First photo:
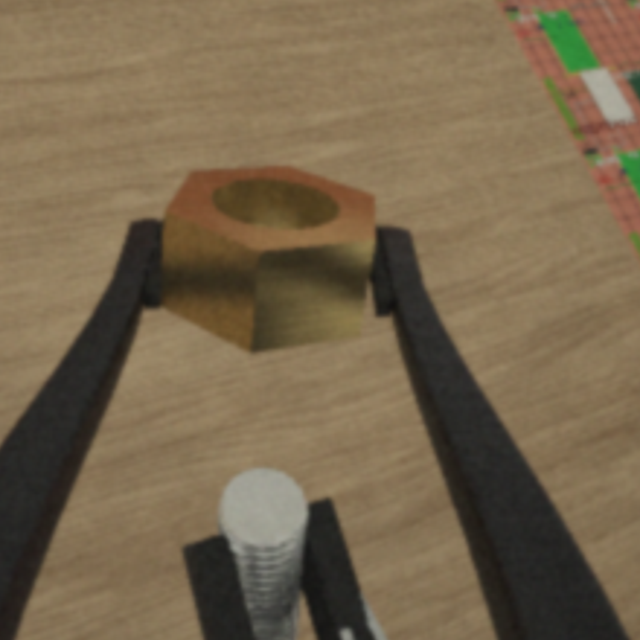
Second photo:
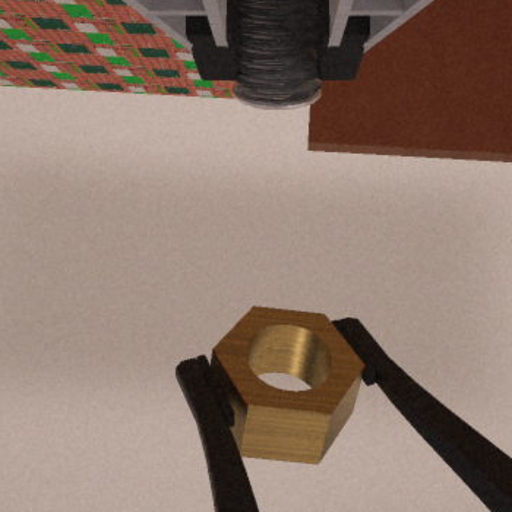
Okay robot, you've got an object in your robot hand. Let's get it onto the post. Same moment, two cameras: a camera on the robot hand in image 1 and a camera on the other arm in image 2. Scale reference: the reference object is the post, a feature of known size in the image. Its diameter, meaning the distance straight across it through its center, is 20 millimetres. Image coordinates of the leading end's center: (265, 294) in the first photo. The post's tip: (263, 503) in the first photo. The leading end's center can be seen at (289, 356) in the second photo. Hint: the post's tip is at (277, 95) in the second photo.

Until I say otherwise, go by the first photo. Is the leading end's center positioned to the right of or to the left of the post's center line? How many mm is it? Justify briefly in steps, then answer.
Leading end at (265, 294), post at (263, 503)
Gap along the axis ≈ 64.5 mm
Pushed straight on, it lands at (259, 528)
Its miss has a component of 2.9 px to the left
Scale that way ≈ 4.62 px/mm
Offset = 2.9 / 4.62 = 0.6 mm
=> 0.6 mm left
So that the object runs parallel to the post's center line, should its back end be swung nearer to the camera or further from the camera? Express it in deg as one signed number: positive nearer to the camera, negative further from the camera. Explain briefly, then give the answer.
If it were straight, the object would be seen about 50° from end-on
It's seen about 61° from end-on
Its back end leans 61 - 50 = 11° further from the camera, so its leading end points nearer to the camera
=> +11
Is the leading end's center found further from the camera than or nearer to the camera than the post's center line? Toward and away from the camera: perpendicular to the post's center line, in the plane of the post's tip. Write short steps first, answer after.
The first photo: leading end at (265, 294), post at (263, 503)
The second photo: leading end at (289, 356), post at (277, 95)
Let g be the gap along the axis, d the offset away from the first photo's camera, and s the offset to the right in the first photo
s ≈ -0.6 mm
In the first photo it looks 32.5 mm out along the axis: 0.58 g + 0.82 d = 32.5
In the second photo it looks 62.5 mm out along the axis: 0.94 g - 0.31 d + 0.13 s = 62.5
Solving: g = 64.6 mm, d = -6.0 mm
=> nearer
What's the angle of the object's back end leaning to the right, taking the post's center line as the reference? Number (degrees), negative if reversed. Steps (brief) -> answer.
Leading end at (265, 294)
10 mm back along its center line: (271, 241)
If it were straight, that would be at (267, 247)
The difference has a component of 4.1 px to the right
At about 6.11 px/mm, that's 4.1 / 6.11 = 0.7 mm
Its back end leans asin(0.7 / 10) = 4° that way, so its leading end points to the left
=> +4
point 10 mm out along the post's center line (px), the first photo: (263, 473)
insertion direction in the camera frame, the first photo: [-0.02, 0.85, 0.52]
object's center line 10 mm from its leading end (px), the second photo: (283, 385)
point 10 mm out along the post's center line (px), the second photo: (277, 137)
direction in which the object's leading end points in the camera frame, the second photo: [0.14, -0.87, -0.48]
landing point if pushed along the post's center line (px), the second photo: (291, 103)
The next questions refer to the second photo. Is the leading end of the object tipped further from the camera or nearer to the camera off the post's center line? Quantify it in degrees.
9 degrees nearer
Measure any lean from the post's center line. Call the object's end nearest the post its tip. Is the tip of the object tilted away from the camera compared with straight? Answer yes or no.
no
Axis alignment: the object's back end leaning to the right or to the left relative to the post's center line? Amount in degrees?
8 degrees left
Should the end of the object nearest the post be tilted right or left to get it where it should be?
left
